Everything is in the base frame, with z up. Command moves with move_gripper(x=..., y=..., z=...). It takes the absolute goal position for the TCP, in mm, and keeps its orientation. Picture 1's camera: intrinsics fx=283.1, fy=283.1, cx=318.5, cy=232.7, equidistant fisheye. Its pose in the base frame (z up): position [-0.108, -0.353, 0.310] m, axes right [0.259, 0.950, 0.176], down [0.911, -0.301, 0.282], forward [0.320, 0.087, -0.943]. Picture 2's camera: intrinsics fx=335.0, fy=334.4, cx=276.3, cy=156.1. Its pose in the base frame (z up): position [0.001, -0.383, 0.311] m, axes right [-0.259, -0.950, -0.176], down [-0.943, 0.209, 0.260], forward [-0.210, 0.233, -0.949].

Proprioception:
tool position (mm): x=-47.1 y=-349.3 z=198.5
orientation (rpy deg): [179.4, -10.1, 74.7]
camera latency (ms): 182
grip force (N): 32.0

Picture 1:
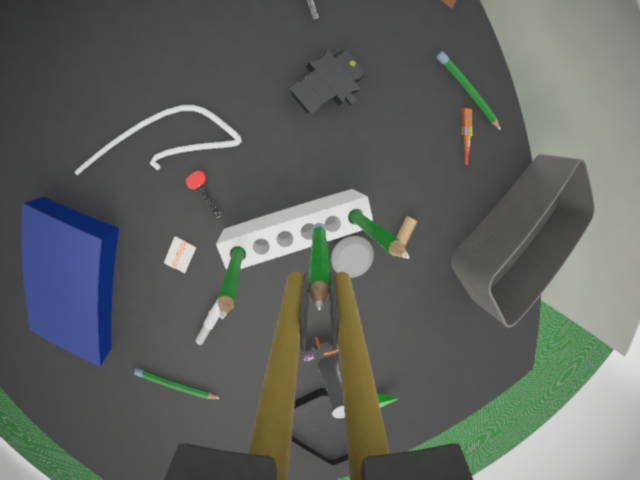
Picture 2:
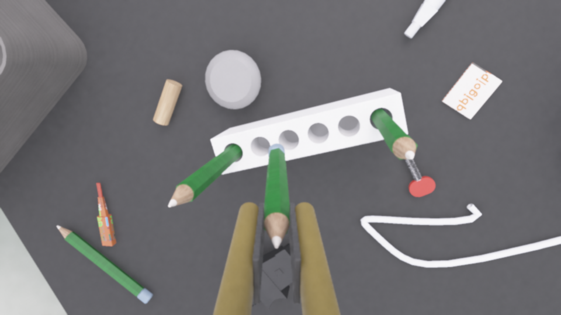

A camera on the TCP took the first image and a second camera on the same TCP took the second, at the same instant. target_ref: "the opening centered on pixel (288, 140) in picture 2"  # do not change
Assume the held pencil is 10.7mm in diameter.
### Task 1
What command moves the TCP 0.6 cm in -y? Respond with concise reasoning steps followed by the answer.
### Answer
Now at x=-47.1 y=-349.3 z=198.5
Move by x=0.0 y=-6.0 z=0.0
x: -47.1 + 0.0 = -47.1
y: -349.3 - 6.0 = -355.3
z: 198.5 + 0.0 = 198.5
So: move_gripper(x=-47.1, y=-355.3, z=198.5)

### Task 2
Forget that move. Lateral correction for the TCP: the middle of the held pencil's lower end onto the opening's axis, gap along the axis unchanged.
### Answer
move_gripper(x=-43.9, y=-356.7, z=198.5)

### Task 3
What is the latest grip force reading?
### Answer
32.0 N
